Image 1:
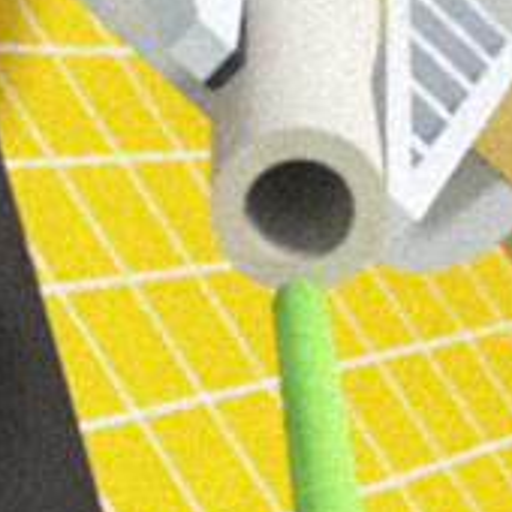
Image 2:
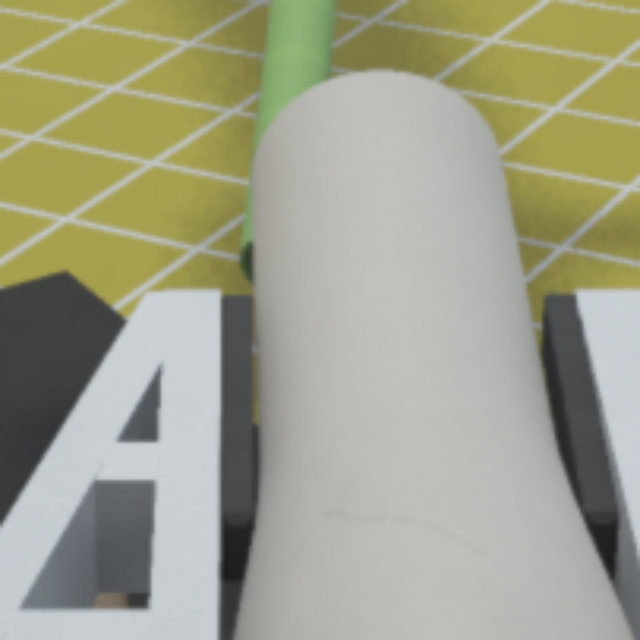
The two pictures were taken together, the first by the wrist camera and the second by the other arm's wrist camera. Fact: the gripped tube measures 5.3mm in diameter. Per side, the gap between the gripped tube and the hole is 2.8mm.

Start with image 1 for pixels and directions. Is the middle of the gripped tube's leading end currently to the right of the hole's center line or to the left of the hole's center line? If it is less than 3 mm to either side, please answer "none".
none

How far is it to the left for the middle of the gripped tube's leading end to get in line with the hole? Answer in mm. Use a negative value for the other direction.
-0.8

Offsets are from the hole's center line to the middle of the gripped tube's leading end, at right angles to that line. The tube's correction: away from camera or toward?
Toward the camera.

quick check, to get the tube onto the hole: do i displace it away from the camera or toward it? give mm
toward the camera, 9.8 mm

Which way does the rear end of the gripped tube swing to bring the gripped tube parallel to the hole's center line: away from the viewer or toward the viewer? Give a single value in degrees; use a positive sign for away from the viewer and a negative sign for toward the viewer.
8

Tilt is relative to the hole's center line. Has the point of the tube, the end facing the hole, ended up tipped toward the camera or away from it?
Away from it

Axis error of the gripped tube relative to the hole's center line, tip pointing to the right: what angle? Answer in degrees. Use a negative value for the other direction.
-1

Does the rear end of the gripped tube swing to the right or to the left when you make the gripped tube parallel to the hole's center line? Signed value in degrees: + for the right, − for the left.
-1
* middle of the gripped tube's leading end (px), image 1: [298, 306]
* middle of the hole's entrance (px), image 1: [299, 210]
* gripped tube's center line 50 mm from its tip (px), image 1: [324, 493]
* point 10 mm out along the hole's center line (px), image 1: [302, 252]
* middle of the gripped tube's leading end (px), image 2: [276, 263]
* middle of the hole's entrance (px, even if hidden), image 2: [376, 180]
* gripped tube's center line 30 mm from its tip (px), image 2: [301, 26]
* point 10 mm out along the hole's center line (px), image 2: [368, 108]
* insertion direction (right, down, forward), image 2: [0.01, 0.43, -0.90]
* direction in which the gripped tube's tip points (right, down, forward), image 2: [-0.08, 0.52, -0.85]
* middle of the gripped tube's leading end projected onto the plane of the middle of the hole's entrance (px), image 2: [276, 267]
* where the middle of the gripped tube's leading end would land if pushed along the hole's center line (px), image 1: [298, 304]

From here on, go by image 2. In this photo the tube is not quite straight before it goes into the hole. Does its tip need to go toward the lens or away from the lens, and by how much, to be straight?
Toward the lens, 5°

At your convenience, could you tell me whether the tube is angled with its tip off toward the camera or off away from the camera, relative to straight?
Away

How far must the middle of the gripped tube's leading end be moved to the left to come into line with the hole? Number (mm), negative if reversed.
-7.4

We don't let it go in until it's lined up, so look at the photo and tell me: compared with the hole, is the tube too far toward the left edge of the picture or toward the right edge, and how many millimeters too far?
Toward the left edge, 7.4 mm
